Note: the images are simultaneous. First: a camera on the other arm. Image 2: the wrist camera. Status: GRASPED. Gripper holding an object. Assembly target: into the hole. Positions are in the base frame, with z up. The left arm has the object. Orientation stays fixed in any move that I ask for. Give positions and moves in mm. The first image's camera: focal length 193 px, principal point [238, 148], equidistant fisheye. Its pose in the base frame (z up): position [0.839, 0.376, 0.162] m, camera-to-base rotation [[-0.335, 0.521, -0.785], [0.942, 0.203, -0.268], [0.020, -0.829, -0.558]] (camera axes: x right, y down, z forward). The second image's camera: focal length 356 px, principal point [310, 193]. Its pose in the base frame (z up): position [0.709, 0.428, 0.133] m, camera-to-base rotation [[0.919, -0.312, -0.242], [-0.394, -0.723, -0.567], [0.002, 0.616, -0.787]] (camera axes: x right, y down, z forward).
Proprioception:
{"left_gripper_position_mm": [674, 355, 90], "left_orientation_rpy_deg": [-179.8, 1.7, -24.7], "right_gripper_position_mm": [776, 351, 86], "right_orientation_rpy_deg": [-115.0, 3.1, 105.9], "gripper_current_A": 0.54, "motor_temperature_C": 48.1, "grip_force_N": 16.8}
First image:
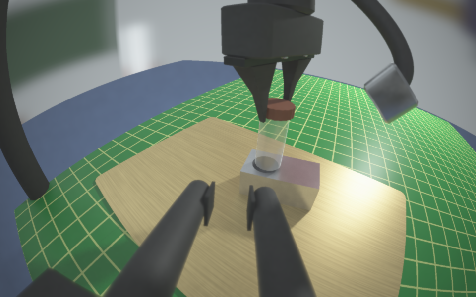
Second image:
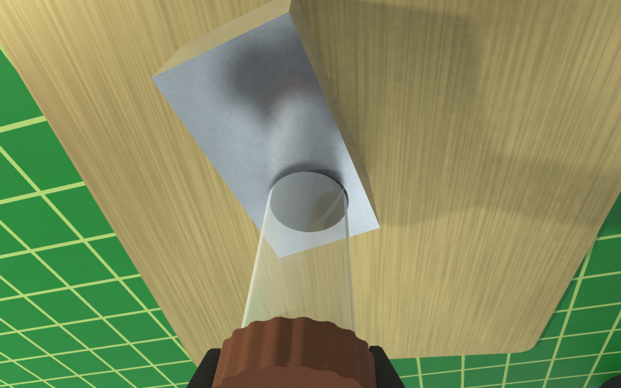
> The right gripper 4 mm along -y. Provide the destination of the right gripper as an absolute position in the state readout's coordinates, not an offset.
[776, 347, 86]
